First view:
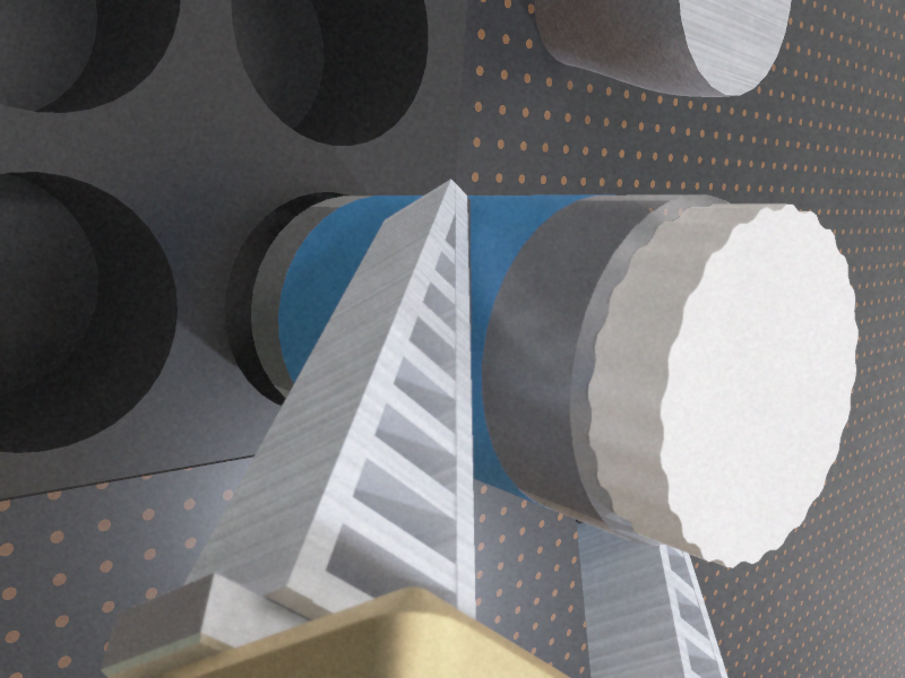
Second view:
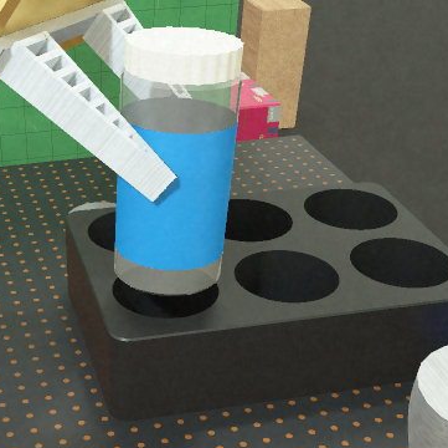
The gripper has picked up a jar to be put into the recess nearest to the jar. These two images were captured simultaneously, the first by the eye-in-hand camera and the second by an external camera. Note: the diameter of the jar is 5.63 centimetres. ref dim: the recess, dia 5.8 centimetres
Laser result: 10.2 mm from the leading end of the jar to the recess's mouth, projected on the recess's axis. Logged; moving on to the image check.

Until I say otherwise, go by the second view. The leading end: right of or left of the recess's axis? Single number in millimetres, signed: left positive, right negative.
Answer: 0

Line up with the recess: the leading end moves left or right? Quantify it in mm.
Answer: 0 mm

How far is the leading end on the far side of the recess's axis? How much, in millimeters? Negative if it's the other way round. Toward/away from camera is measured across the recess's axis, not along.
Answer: 0

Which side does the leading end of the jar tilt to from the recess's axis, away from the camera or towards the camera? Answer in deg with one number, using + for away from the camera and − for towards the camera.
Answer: -3

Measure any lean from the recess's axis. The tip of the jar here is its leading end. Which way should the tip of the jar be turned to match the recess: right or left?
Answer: Right
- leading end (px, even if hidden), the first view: (350, 308)
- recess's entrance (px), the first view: (327, 304)
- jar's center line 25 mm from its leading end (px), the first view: (409, 319)
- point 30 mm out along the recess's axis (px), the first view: (398, 321)
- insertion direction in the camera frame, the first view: [-0.67, -0.17, 0.72]
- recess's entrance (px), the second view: (165, 289)
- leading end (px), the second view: (166, 272)
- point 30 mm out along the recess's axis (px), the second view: (167, 238)
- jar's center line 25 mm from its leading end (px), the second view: (170, 228)
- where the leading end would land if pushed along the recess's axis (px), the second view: (166, 289)
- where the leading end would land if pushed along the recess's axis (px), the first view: (328, 302)

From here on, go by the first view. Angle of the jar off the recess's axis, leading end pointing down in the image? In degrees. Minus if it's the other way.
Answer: 2

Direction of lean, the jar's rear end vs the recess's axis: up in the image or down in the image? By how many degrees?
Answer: 2 degrees up
